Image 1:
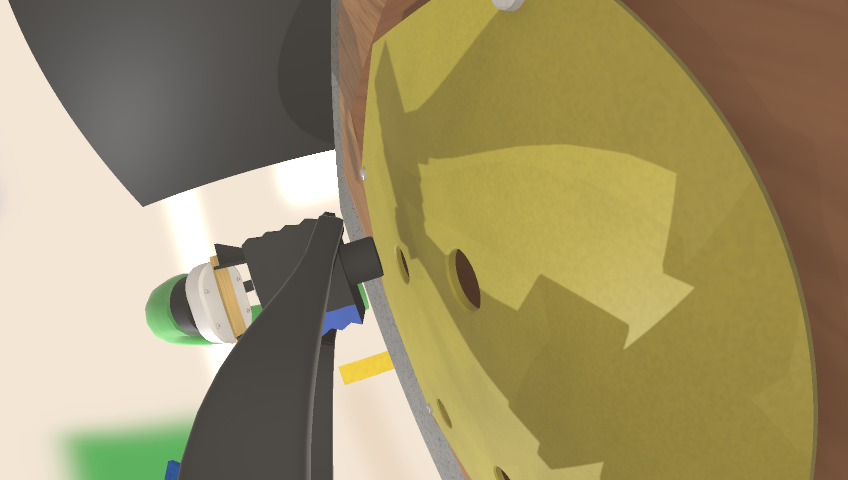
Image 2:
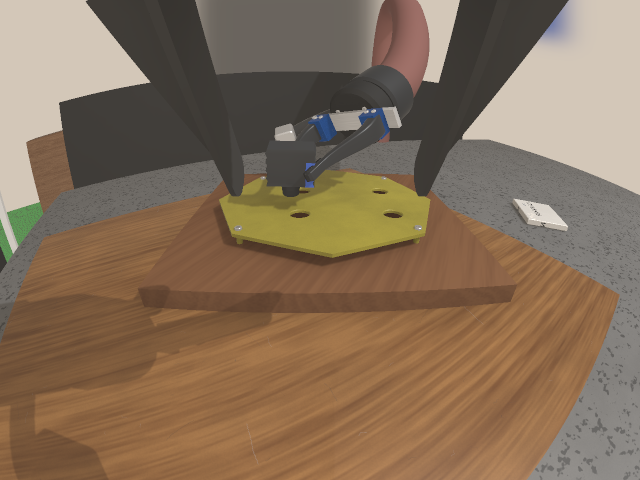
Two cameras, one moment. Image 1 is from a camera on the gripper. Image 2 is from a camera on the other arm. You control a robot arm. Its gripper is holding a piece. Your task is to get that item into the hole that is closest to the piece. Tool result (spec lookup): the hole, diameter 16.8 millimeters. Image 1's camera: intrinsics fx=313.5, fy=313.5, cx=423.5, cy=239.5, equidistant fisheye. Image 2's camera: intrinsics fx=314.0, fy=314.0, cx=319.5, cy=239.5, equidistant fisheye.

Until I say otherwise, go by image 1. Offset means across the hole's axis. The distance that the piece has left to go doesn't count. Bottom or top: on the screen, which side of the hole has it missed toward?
top
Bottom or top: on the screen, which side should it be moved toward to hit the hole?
bottom
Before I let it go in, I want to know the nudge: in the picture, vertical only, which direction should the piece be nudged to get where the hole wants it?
Down
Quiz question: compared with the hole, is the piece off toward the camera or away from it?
Toward it
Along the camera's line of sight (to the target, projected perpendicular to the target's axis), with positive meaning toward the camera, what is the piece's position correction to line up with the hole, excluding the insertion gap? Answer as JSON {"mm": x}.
{"mm": -19.2}
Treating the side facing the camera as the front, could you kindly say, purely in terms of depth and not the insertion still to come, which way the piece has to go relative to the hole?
Toward the back
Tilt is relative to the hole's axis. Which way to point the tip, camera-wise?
Away from the camera.
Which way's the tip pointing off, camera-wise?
Toward the camera.
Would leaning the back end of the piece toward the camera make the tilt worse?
No
